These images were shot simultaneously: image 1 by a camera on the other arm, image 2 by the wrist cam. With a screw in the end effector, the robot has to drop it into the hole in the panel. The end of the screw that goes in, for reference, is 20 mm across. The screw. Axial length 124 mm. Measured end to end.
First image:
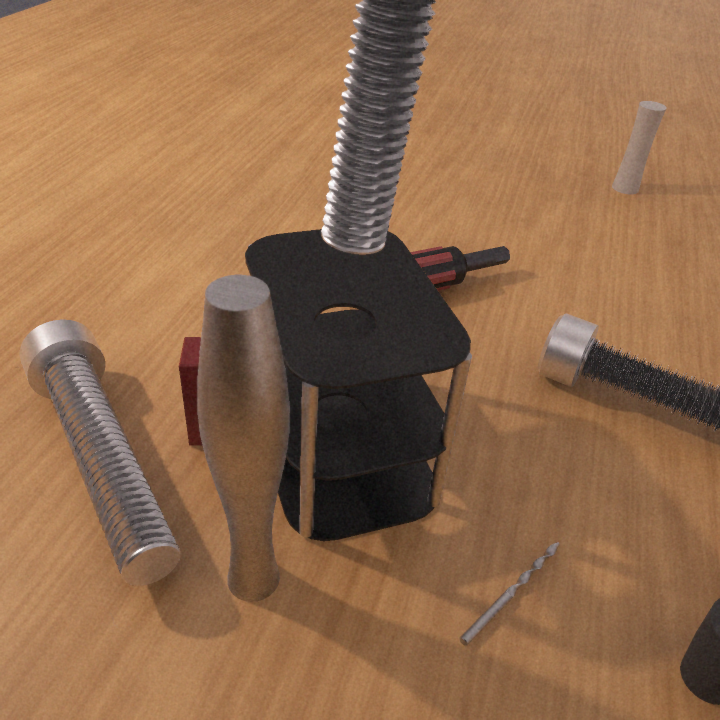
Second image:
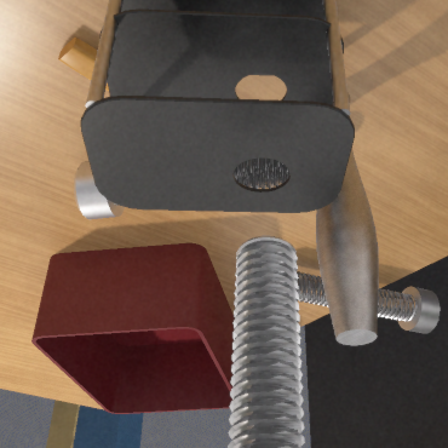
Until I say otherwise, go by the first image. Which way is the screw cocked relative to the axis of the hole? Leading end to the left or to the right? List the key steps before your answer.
Leading end at (352,240)
50 mm back along its center line: (384,66)
If it were straight, that would be at (364,66)
The difference has a component of 20.3 px to the right
At about 3.93 px/mm, that's 20.3 / 3.93 = 5.2 mm
Its tail end leans asin(5.2 / 50) = 6° that way, so its leading end points to the left
So: left
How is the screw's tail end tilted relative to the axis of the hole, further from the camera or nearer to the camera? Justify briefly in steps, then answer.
If it were straight, the screw would be seen about 60° from end-on
It's seen about 63° from end-on
Its tail end leans 63 - 60 = 3° further from the camera, so its leading end points nearer to the camera
So: further
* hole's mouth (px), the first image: (345,321)
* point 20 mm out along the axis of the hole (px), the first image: (348,269)
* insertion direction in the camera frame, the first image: [-0.07, 0.76, 0.64]
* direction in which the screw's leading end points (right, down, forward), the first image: [-0.17, 0.79, 0.59]
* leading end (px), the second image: (266,252)
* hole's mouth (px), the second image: (261,175)
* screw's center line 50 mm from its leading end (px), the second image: (266,403)
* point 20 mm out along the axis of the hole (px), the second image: (262,223)
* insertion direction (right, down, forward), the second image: [-0.01, -0.79, 0.62]
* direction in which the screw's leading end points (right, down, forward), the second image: [0.00, -0.71, 0.71]
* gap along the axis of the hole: 31.2 mm
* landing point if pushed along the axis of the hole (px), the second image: (265,175)
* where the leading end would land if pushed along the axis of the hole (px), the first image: (347,323)
